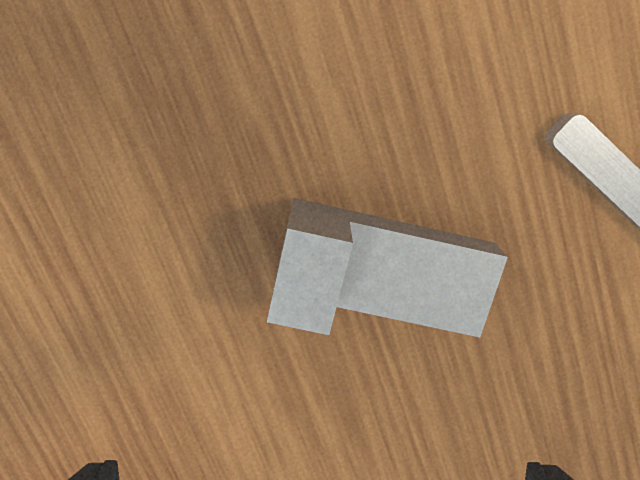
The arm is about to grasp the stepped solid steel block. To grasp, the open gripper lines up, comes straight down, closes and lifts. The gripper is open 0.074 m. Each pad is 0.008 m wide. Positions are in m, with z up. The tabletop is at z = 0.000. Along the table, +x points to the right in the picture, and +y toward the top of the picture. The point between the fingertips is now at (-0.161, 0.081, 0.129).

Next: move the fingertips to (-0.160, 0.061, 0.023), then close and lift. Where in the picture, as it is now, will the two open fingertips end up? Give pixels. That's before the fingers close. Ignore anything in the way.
(221, 323) and (424, 324)

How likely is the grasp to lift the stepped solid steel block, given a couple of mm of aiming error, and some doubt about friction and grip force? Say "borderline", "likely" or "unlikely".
unlikely

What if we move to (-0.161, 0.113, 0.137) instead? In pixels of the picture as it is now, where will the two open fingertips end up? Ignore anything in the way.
(83, 336) and (560, 338)

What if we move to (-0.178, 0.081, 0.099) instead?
(88, 387) and (406, 389)
